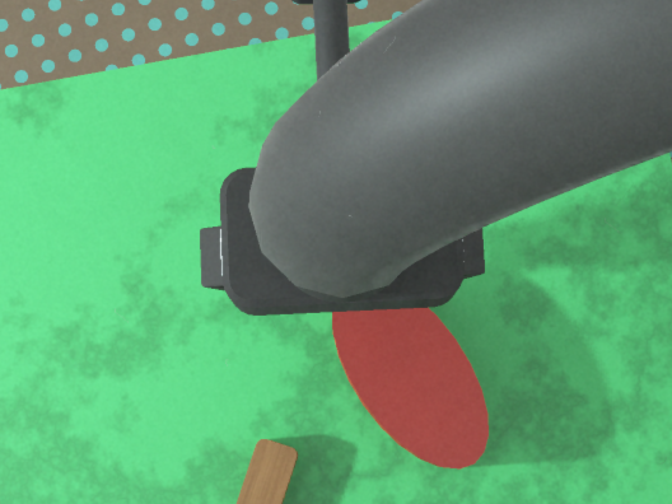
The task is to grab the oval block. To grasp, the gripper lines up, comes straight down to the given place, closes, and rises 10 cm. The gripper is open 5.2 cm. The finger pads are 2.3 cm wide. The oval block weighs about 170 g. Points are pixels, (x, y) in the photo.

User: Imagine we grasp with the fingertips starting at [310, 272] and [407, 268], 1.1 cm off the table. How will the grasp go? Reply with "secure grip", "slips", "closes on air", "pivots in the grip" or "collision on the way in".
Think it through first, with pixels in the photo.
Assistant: Way in: clear.
The fingers overlap it by 2.5 cm from their tips.
They meet a corner or a slope.
That's too steep for friction to hold.
Answer: slips
